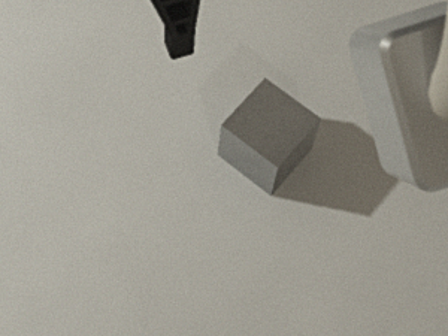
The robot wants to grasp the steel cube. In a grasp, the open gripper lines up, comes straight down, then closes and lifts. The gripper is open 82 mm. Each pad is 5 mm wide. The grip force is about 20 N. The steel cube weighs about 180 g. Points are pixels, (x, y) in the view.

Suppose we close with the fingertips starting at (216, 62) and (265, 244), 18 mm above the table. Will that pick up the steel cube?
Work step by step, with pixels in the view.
Way in: clear.
The fingers overlap it by 10 mm from their tips.
They only catch its edge, so the first finger pushes it aside.
Answer: No.
